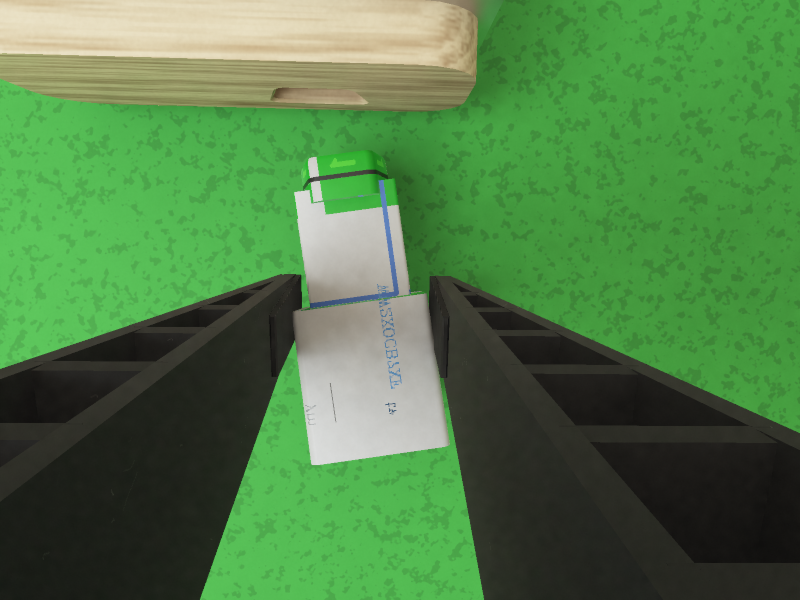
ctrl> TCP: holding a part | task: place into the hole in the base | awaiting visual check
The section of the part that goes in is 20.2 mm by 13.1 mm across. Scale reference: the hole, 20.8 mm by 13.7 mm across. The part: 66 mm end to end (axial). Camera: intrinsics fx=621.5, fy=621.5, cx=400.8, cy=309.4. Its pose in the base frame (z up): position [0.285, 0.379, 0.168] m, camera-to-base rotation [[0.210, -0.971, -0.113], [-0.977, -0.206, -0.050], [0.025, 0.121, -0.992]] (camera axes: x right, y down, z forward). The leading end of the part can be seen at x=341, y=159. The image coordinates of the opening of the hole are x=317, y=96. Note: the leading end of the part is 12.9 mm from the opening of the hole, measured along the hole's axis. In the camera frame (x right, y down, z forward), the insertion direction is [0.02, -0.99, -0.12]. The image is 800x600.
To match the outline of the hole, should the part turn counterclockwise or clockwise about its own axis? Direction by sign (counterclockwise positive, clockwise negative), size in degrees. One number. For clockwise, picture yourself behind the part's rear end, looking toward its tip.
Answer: 0.0
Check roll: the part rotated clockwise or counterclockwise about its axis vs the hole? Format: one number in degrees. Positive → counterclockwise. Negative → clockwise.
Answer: 0.0
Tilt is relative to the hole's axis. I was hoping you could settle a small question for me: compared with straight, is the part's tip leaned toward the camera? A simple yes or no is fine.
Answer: No
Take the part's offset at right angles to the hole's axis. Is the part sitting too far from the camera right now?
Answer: Yes
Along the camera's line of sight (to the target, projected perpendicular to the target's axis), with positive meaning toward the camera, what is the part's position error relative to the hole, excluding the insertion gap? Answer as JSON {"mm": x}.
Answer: {"mm": -3.7}
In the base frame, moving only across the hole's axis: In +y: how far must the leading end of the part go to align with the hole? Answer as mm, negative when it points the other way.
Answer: 5.0
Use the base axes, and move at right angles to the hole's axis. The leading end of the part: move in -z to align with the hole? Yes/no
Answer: No
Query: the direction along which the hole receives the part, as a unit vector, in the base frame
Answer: [0.98, 0.19, 0.00]
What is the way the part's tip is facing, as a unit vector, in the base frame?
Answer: [0.94, 0.34, -0.07]
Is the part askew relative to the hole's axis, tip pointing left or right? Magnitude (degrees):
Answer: Left, 8.6 deg
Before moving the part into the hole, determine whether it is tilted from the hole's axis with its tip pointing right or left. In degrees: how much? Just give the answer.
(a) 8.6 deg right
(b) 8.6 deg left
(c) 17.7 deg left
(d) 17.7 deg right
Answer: b
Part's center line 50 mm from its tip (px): x=371, y=374
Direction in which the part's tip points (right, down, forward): [-0.14, -0.99, -0.05]
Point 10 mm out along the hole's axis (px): x=316, y=143
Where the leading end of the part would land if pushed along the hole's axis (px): x=341, y=101
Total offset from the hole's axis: 6.5 mm
